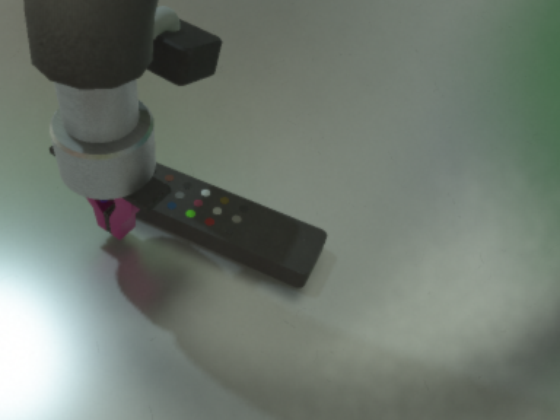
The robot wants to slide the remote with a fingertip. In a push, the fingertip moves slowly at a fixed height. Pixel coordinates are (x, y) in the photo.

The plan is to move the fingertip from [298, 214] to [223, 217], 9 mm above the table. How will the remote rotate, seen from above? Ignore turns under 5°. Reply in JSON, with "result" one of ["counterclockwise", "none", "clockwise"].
{"result": "clockwise"}
